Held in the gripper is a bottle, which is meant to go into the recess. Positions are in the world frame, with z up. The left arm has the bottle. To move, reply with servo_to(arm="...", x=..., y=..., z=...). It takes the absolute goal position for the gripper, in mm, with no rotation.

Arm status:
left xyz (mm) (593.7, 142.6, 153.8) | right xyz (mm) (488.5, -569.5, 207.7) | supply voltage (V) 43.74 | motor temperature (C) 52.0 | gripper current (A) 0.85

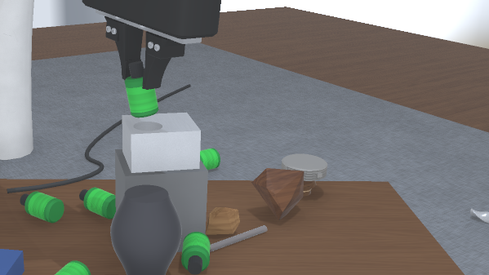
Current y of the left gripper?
142.6
